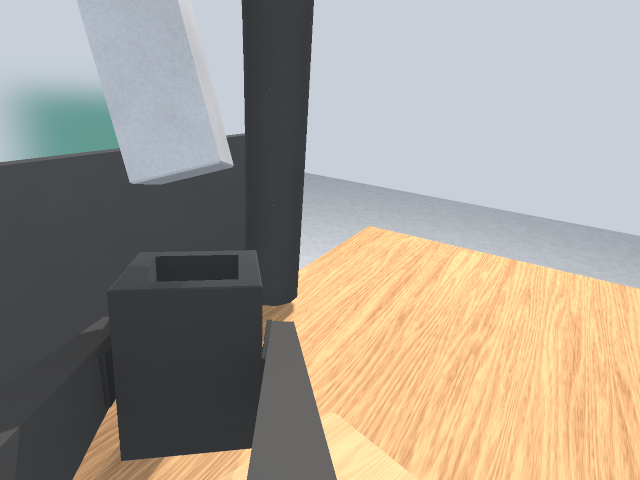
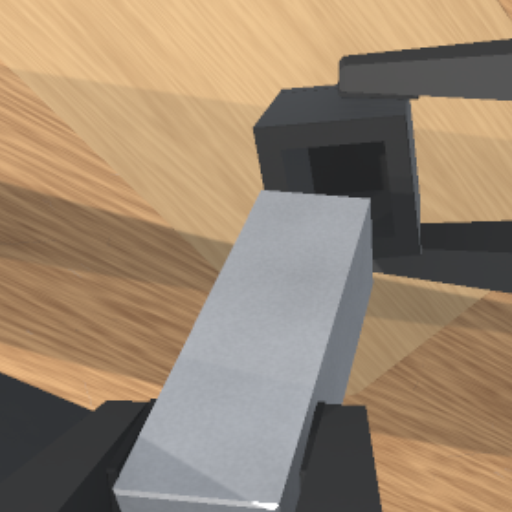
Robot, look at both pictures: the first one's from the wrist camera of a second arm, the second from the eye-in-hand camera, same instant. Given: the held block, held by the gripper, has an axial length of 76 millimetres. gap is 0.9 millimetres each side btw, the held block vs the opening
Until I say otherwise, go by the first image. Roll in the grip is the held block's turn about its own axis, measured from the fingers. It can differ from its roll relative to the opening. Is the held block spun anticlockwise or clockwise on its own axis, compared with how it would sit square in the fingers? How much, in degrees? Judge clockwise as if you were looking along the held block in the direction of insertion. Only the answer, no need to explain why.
anticlockwise, 1°
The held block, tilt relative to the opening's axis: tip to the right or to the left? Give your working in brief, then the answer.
Tip at [187, 174]
30 mm back along its center line: [156, 62]
If it were straight, that would be at [182, 56]
The difference has a component of 27.3 px to the left
At about 4.08 px/mm, that's 27.3 / 4.08 = 6.7 mm
Its rear end leans asin(6.7 / 30) = 13° that way, so its tip points to the right
=> right
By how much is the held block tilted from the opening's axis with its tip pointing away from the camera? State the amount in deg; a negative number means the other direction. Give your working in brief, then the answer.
If it were straight, the held block would be seen about 85° from end-on
It's seen about 95° from end-on
Its rear end leans 95 - 85 = 10° further from the camera, so its tip points nearer to the camera
=> -10
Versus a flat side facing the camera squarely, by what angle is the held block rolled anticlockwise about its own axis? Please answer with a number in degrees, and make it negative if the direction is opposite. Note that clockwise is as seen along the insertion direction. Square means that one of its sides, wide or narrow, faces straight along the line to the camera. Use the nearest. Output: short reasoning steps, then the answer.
Across its tip, its midline runs from [148, 184] to [226, 165]
Square to the camera, that would run from [145, 184] to [226, 166]
So it's rolled about 13° clockwise
=> -13
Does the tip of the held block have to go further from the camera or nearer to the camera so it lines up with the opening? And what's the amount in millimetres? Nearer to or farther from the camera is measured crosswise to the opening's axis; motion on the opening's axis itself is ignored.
nearer, 2.4 mm
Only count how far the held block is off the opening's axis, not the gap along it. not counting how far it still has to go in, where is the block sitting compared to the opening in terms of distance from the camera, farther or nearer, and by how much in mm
farther, 2.4 mm
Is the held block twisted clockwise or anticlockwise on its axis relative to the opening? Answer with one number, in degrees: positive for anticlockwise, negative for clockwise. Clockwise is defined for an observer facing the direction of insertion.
-7
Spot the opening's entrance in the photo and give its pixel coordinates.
[193, 266]
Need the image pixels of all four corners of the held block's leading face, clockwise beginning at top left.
[133, 183], [219, 163], [232, 167], [160, 184]
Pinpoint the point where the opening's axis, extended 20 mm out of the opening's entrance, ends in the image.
[191, 195]
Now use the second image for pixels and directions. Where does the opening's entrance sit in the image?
[339, 194]
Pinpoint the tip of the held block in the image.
[319, 237]
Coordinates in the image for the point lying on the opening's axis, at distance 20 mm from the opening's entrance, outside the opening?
[331, 223]
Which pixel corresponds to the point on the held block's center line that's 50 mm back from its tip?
[256, 411]
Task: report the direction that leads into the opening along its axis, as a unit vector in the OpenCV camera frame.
[-0.05, -0.41, 0.91]
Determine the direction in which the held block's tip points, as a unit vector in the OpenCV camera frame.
[0.08, -0.63, 0.78]
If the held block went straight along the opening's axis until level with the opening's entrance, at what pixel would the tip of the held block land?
[331, 199]
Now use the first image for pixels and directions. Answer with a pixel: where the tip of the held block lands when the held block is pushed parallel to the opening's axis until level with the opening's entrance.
[190, 264]
